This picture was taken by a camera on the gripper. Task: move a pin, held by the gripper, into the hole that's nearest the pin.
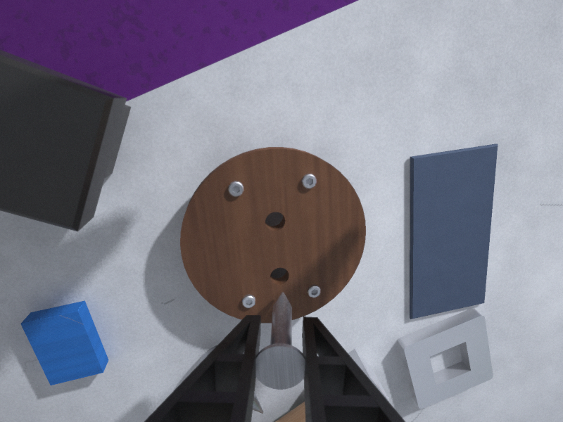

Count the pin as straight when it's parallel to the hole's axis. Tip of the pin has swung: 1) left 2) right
2

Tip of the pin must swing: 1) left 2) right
1

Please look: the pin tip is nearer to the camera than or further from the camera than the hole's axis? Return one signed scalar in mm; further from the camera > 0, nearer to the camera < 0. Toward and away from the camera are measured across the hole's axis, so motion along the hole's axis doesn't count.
5.0

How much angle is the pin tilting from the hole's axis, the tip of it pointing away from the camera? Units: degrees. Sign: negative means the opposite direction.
3

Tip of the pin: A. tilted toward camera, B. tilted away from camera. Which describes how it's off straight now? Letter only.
B
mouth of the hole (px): (279, 276)
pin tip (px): (282, 293)
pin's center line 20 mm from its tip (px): (281, 332)
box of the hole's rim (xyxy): [270, 267, 289, 284]
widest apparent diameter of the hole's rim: 19 px
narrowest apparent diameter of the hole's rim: 17 px
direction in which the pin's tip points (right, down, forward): [0.00, -0.31, 0.95]
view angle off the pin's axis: 31 degrees
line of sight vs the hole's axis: 30 degrees
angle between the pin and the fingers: 0 degrees
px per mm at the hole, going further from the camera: 2.7
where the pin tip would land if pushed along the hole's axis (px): (281, 289)
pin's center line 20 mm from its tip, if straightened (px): (294, 331)
